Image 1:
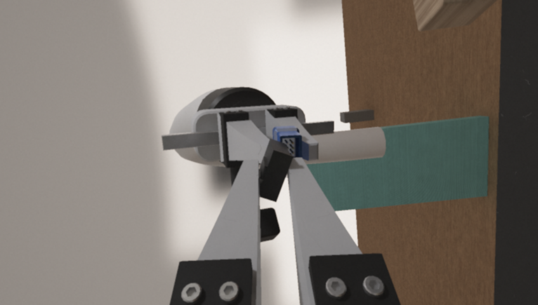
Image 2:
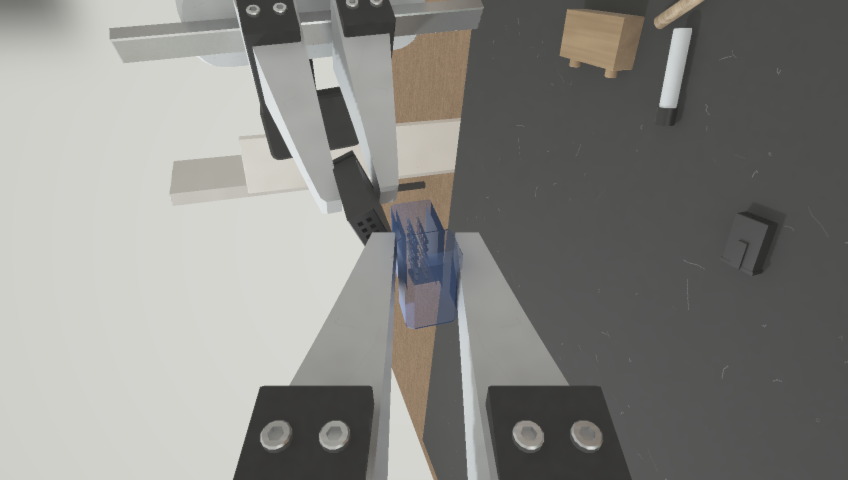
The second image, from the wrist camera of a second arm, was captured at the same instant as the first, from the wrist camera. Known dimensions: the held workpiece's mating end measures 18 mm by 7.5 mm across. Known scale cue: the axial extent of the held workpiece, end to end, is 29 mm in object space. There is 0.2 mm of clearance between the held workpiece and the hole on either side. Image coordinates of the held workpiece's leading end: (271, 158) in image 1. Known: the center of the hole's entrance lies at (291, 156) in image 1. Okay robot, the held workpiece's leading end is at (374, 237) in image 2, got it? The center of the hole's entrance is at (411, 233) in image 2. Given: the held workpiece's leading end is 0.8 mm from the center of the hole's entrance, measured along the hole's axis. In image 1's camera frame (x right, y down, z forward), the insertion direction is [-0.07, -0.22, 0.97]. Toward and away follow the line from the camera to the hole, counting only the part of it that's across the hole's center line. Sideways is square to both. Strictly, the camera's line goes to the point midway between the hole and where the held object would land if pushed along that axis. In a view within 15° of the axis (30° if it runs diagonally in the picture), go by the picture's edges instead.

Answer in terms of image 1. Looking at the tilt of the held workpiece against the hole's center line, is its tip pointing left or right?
Right

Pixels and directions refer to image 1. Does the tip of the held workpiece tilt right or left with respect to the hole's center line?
Right

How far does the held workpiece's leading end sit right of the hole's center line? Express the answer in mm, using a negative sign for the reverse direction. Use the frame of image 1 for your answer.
-9

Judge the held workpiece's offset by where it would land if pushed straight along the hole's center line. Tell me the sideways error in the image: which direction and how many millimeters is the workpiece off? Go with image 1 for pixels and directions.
Left, 9 mm

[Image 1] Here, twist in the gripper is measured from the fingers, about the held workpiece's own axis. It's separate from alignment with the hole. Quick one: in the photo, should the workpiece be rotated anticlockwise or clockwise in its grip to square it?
It should be rotated anticlockwise in its grip.

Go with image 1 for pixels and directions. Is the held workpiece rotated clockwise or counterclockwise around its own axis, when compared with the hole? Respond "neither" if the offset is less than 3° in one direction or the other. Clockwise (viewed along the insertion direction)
Clockwise
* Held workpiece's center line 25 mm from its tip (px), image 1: (274, 173)
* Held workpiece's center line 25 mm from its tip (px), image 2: (357, 187)
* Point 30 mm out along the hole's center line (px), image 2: (389, 175)
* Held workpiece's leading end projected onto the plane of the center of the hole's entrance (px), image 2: (375, 239)
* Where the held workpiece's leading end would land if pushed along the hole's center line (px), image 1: (271, 157)

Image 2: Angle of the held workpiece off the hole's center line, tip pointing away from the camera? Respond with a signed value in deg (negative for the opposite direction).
0

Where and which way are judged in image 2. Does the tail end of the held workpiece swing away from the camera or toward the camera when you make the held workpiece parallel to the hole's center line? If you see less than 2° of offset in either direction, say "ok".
ok
